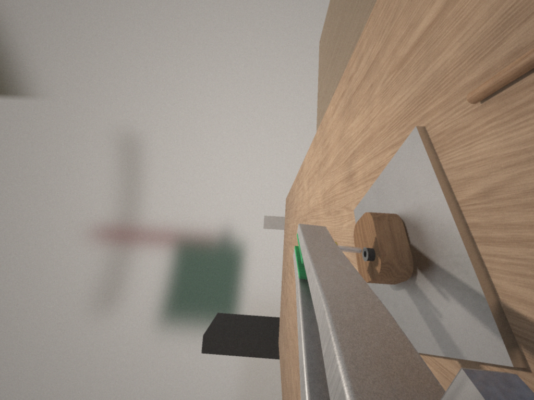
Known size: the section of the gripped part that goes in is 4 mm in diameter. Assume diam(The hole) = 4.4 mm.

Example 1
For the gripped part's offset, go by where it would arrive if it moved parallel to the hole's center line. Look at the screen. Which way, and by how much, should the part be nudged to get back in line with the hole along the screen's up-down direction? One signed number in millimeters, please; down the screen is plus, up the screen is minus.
+2 mm
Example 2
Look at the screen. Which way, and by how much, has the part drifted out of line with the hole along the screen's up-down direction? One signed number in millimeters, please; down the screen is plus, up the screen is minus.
-2 mm
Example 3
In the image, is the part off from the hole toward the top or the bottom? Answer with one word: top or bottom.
top
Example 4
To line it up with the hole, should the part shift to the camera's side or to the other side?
the camera's side
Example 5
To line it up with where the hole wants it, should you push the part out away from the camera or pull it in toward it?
Pull in
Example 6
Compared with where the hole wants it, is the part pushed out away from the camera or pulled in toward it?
Pushed out
